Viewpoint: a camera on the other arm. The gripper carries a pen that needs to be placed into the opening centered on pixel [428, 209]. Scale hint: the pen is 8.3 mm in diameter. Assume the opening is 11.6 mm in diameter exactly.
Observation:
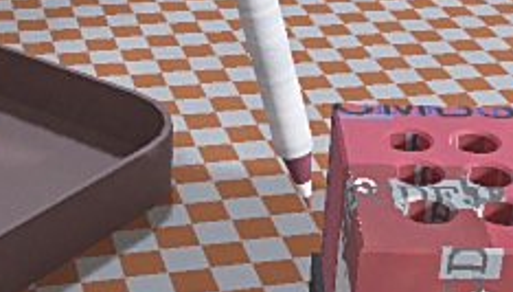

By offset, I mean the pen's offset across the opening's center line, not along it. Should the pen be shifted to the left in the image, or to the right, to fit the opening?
It should be shifted to the right.
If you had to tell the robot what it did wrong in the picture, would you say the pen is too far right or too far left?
I'd say it's too far left.
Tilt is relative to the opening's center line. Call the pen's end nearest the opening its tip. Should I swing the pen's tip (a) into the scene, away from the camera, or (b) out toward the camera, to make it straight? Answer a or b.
b
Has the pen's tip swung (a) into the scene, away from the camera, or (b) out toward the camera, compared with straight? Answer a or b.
a
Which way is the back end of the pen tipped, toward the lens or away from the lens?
Toward the lens
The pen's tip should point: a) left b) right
a
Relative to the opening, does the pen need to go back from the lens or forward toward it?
Back from the lens, 5.5 mm.
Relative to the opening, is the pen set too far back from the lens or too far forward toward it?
Too far forward toward the lens, 5.5 mm.
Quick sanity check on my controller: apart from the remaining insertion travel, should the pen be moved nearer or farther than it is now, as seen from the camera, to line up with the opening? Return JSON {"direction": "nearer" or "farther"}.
{"direction": "farther"}
